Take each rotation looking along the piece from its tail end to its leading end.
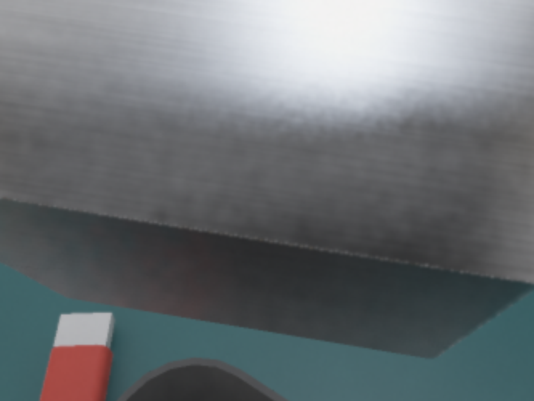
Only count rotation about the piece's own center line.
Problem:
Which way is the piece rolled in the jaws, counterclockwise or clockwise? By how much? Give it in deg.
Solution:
clockwise, 10 deg

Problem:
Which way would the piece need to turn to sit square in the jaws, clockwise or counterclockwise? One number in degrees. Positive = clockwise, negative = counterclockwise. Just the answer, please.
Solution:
-10
